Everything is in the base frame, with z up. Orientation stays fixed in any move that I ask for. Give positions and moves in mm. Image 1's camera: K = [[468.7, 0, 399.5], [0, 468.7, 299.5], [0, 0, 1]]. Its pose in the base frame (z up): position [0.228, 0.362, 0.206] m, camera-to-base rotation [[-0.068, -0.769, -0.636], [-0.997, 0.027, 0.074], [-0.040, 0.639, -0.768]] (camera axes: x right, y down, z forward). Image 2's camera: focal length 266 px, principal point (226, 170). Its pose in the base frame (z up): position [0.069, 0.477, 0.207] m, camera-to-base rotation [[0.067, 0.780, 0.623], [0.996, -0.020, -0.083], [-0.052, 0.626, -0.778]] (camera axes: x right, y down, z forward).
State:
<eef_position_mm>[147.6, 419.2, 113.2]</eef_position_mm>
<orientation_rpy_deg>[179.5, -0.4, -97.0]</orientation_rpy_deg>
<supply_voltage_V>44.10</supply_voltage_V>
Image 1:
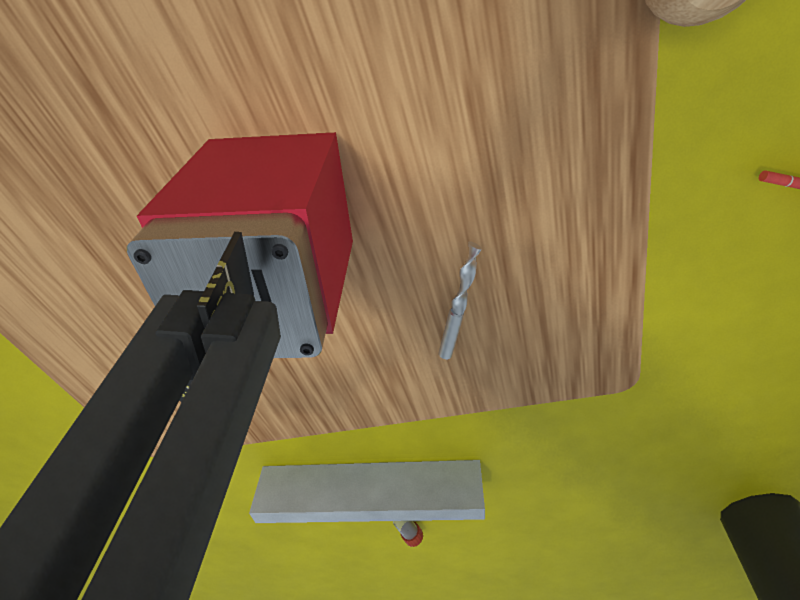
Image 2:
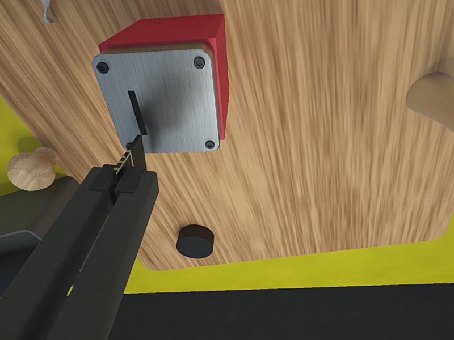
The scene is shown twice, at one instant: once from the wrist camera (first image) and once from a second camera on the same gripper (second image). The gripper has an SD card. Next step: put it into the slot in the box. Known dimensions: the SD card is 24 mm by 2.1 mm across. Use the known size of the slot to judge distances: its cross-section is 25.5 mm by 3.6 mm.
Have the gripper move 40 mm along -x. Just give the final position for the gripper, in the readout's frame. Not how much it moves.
[107.6, 419.2, 113.2]
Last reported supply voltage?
44.10 V
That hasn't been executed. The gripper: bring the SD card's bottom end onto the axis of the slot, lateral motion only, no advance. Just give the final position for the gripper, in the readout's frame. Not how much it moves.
[127.7, 419.8, 113.2]
